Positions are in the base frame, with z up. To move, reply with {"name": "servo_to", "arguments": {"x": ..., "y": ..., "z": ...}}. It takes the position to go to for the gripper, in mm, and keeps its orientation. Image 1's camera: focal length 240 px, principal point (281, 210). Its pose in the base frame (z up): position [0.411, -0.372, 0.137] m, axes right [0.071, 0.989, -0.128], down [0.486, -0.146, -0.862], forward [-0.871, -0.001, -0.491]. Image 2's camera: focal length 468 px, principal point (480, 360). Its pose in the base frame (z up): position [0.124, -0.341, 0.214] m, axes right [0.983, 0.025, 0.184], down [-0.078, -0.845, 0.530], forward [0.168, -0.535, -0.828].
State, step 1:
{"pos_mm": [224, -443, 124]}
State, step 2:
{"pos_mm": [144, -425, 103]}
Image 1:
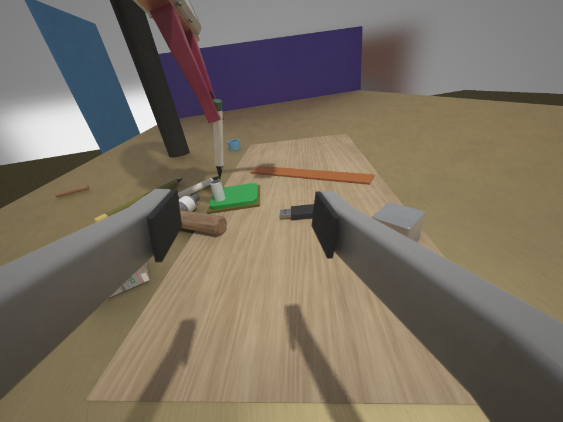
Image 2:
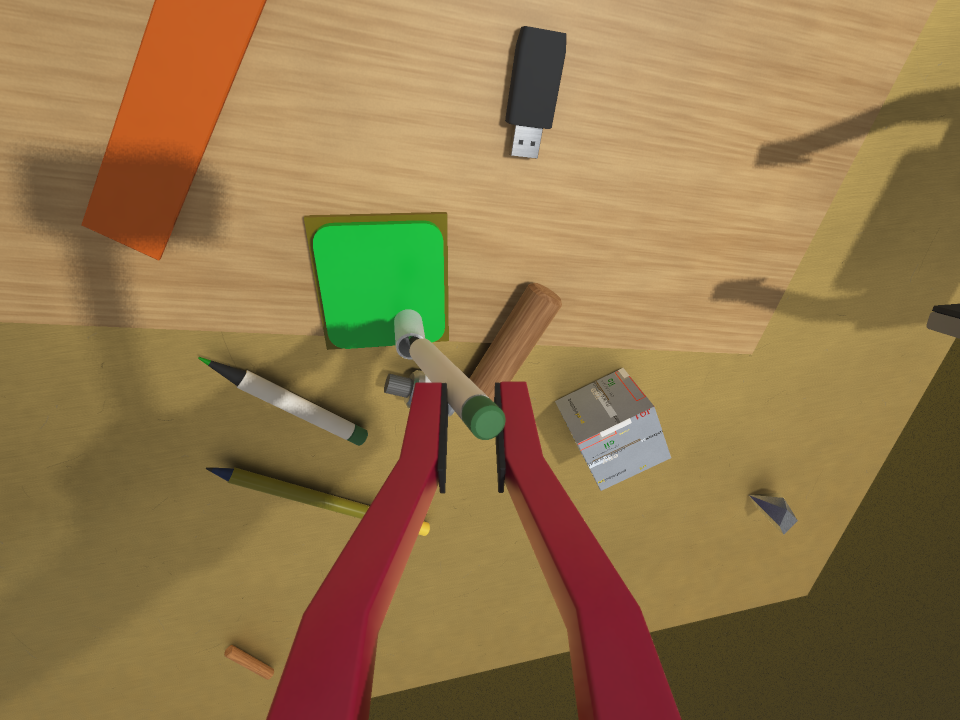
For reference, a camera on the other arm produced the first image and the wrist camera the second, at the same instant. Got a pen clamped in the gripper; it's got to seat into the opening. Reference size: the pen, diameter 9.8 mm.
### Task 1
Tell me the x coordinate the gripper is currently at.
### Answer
144 mm
